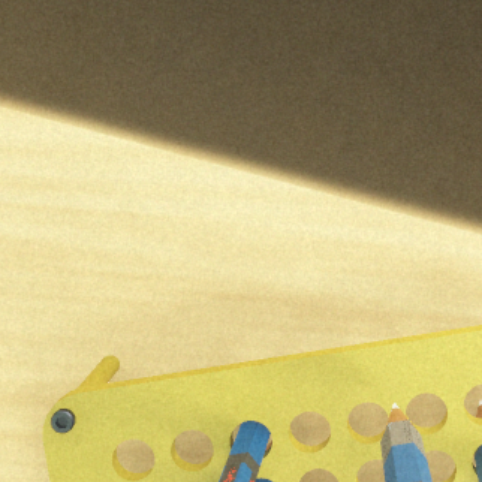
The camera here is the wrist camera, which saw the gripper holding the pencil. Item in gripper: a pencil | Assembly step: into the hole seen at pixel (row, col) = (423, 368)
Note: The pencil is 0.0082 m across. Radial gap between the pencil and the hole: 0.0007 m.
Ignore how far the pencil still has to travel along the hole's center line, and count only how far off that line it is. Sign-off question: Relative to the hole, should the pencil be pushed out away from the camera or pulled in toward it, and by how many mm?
Out away from the camera, 8 mm
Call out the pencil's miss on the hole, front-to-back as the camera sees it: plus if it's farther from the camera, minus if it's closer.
-8 mm
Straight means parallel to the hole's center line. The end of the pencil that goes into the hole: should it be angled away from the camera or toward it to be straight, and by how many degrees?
Toward the camera, 3°
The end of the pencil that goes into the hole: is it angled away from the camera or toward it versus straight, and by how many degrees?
Away from the camera, 3°
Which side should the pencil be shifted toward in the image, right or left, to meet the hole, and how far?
Left, 6 mm
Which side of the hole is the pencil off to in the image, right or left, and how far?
Right, 6 mm
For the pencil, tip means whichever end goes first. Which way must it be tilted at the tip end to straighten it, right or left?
right
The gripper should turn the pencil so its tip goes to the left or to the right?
So the tip goes to the right.
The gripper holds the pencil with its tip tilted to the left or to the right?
The tip is tilted to the left.
